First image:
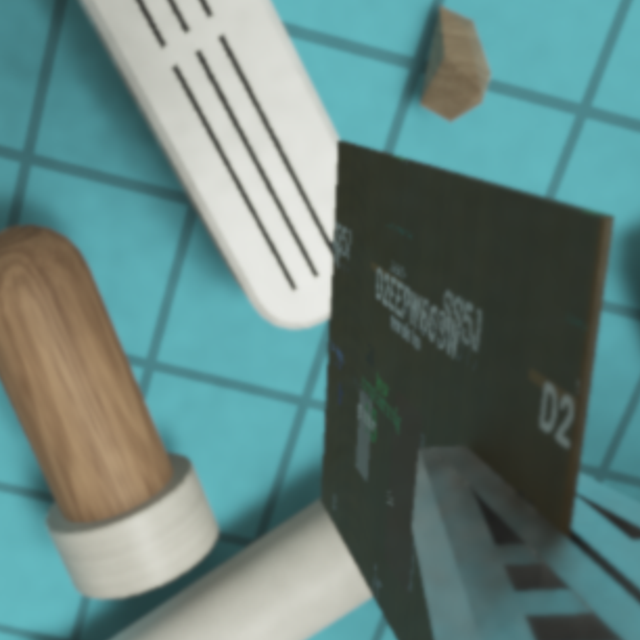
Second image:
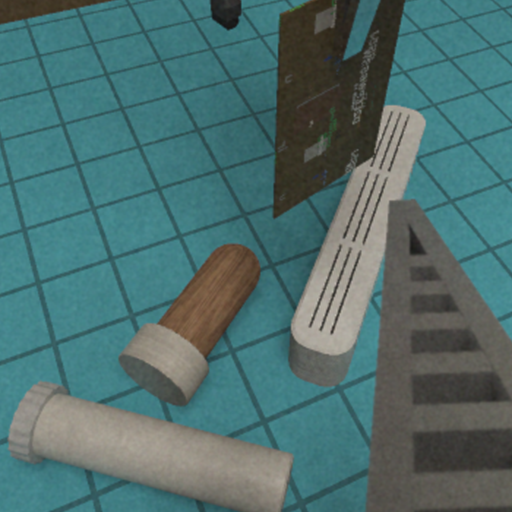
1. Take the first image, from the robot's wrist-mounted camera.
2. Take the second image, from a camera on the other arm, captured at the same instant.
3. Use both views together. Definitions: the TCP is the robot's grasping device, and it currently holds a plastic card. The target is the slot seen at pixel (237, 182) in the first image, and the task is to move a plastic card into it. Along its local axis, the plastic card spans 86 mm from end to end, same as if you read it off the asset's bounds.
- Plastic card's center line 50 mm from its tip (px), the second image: [338, 83]
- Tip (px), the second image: [325, 186]
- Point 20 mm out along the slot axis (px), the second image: [329, 260]
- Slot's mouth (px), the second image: [326, 283]
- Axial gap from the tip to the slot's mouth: 85.1 mm
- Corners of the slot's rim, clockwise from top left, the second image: [339, 245], [342, 246], [311, 325], [309, 325]
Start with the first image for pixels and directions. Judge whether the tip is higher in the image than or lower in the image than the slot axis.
Lower
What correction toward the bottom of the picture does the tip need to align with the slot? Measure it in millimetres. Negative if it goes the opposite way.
-12.6
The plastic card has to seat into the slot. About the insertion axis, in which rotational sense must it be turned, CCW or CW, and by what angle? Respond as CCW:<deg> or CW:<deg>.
CCW:30
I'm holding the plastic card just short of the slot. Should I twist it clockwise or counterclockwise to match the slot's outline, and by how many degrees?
Counterclockwise, 30 degrees.
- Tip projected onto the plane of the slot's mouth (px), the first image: [248, 241]
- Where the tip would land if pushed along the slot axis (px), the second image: [311, 300]
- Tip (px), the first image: [331, 331]
